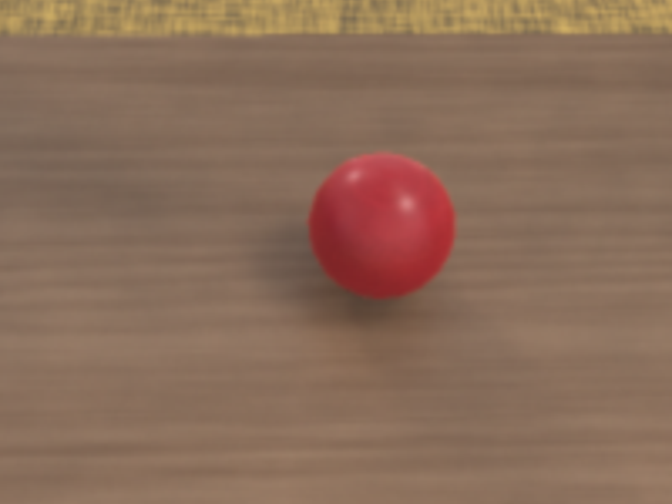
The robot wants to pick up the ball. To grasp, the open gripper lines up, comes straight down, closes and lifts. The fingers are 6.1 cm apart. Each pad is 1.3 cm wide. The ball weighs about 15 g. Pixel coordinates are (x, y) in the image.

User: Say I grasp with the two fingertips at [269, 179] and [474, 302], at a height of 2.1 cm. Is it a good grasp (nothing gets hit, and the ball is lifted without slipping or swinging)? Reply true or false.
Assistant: true
